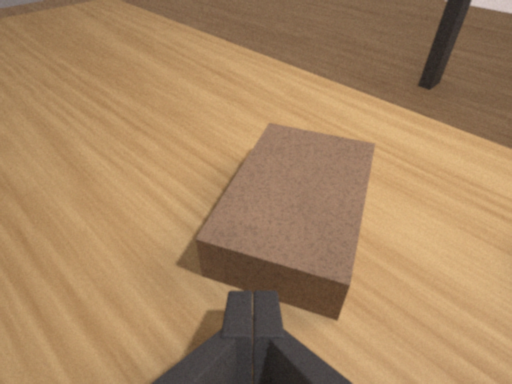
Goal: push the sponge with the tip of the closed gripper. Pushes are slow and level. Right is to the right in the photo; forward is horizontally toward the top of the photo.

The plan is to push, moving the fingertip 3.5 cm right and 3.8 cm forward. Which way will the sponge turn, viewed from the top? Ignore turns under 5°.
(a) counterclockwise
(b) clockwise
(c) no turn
a
